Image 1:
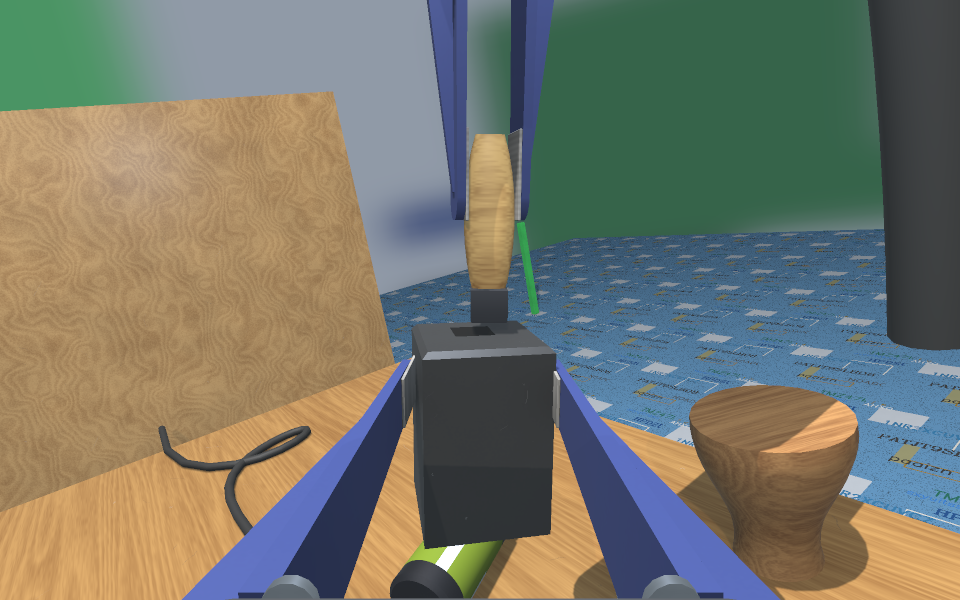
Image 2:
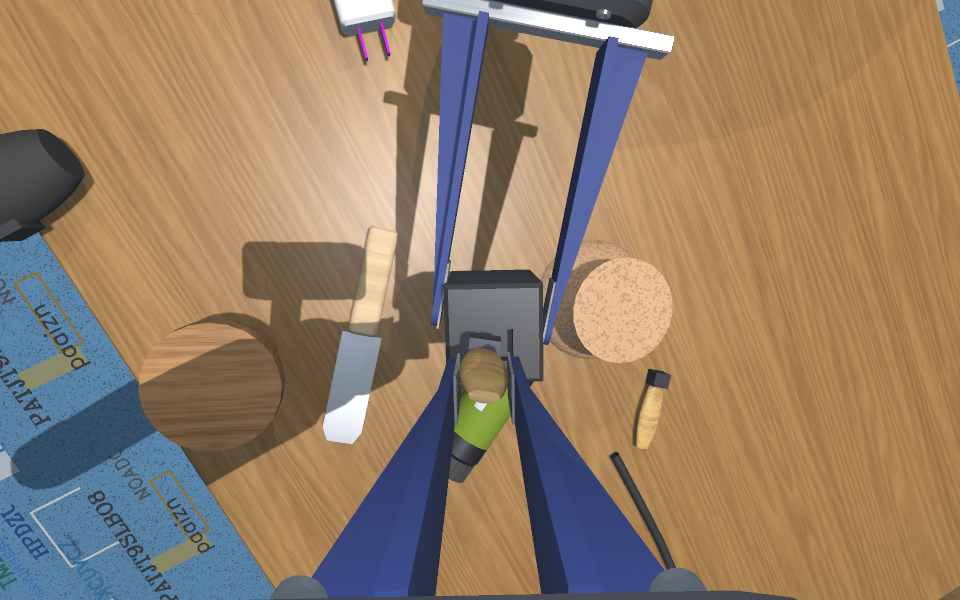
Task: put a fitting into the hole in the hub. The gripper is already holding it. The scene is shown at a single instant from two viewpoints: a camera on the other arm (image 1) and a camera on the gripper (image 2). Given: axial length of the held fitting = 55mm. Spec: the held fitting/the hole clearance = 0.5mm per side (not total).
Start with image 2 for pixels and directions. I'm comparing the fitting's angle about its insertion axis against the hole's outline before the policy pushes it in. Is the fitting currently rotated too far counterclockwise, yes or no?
No.
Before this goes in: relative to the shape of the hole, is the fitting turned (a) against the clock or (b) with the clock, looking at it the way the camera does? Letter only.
b
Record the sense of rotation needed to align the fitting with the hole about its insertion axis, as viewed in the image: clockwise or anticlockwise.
anticlockwise
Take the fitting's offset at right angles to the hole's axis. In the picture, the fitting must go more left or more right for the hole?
More right
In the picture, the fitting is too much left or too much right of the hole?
Too much left
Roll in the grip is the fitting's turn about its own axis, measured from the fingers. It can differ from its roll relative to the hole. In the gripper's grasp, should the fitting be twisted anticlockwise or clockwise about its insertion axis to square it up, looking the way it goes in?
Anticlockwise
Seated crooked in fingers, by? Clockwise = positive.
+10°
